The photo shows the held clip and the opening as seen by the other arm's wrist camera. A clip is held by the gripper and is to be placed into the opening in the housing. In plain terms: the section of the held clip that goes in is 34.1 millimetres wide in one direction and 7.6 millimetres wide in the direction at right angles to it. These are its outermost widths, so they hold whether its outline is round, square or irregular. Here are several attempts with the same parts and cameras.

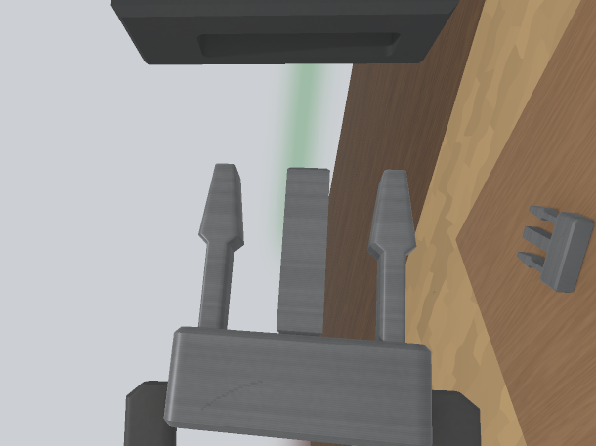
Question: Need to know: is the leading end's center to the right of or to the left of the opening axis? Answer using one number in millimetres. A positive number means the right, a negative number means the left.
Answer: 2.0
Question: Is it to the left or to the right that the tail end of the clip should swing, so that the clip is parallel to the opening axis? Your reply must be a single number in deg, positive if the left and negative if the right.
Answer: -3
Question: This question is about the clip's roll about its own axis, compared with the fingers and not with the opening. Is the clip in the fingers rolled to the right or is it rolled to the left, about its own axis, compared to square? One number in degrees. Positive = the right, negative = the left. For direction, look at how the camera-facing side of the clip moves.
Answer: 0
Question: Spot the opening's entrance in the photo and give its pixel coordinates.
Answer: (297, 45)
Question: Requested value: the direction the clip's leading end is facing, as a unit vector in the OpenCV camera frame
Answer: [0.08, -0.97, 0.24]

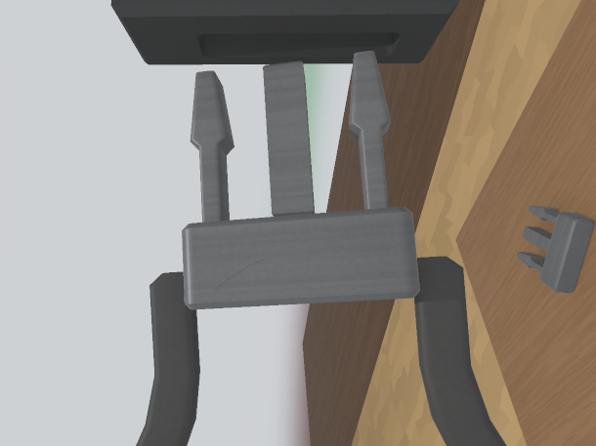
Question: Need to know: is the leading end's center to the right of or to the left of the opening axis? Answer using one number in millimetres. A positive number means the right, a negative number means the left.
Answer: -2.2
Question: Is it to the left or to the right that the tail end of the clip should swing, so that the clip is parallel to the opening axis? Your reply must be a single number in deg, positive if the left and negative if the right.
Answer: 4
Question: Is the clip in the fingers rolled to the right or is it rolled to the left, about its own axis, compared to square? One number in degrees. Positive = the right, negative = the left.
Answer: 0
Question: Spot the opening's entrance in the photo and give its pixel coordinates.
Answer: (297, 45)
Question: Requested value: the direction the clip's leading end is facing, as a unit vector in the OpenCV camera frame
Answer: [-0.06, -0.99, 0.12]

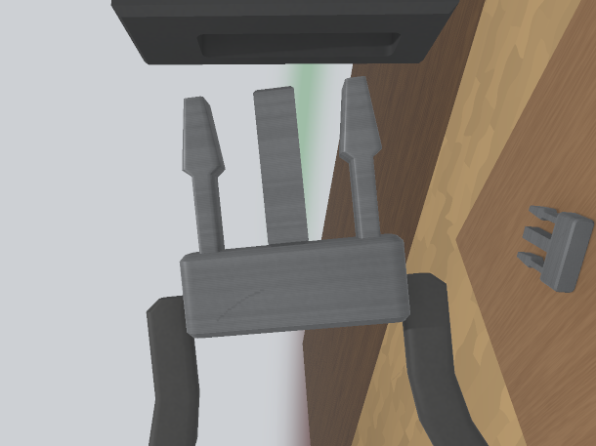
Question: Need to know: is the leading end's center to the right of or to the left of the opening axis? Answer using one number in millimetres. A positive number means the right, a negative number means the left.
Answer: -4.0
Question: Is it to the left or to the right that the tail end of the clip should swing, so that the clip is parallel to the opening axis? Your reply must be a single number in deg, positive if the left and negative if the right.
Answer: 6
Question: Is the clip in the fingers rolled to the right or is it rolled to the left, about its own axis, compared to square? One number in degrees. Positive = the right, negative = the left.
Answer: -3
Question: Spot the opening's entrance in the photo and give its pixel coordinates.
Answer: (297, 45)
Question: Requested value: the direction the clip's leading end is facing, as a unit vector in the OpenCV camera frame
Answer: [-0.10, -0.99, -0.02]

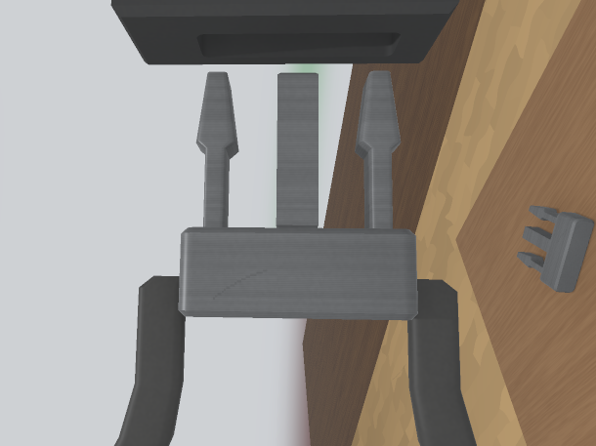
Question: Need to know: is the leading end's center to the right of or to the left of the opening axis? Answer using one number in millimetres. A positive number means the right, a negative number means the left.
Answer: 0.0
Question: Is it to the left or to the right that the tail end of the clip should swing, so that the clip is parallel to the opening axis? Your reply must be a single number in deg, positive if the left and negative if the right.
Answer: 0
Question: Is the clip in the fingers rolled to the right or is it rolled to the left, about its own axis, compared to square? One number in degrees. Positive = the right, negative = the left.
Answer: 0
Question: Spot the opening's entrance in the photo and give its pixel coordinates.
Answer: (297, 45)
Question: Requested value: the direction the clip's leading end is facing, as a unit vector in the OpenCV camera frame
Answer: [0.01, -0.99, 0.12]

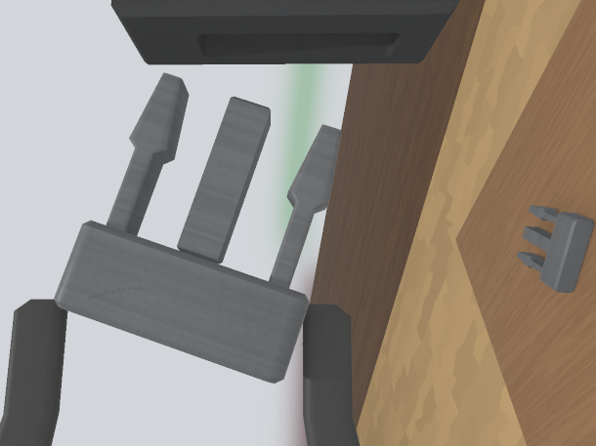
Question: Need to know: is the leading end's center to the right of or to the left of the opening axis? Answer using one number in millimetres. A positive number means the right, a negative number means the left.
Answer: -7.7
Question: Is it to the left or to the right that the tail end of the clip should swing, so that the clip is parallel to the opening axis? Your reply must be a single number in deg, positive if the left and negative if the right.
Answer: -18
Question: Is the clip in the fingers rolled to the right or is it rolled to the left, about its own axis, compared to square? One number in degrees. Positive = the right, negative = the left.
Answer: -4
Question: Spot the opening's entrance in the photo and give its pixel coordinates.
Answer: (297, 45)
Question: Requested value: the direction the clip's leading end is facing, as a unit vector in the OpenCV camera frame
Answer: [0.33, -0.94, 0.09]

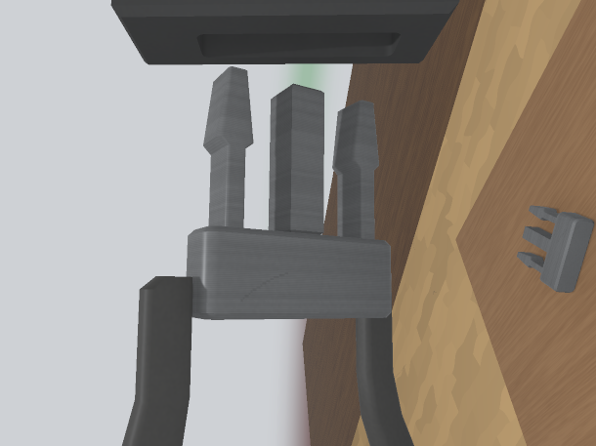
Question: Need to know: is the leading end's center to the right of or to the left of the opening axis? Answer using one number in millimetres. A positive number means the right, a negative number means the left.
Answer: 0.0
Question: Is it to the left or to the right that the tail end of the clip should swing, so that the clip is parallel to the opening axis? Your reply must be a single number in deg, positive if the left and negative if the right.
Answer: 0
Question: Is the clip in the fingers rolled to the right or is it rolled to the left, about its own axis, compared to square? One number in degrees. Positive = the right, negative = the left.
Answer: -7
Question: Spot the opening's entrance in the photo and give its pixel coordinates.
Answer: (297, 45)
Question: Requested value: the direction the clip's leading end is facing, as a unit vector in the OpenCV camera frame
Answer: [0.02, -0.99, 0.12]
